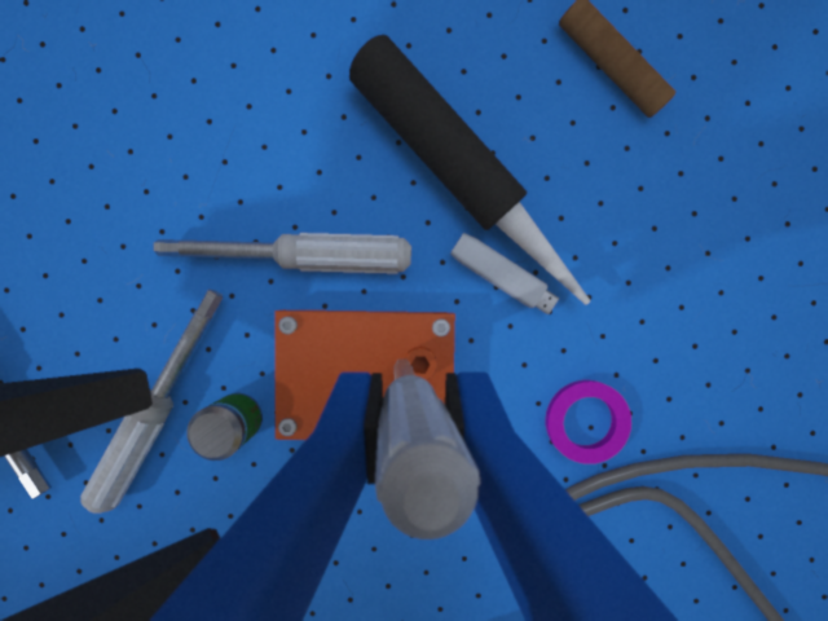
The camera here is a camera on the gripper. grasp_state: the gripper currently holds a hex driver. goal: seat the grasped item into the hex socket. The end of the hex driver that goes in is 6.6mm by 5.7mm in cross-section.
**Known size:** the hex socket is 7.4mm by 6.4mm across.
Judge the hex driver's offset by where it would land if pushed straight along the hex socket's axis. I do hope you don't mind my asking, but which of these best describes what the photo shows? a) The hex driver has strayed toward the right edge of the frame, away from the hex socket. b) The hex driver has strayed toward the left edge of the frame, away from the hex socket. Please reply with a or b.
b
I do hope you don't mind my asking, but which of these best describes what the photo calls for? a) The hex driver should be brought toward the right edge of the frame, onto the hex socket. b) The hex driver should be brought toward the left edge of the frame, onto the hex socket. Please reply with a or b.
a
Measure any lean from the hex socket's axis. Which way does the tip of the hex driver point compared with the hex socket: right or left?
Left
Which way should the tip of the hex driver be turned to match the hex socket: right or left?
Right
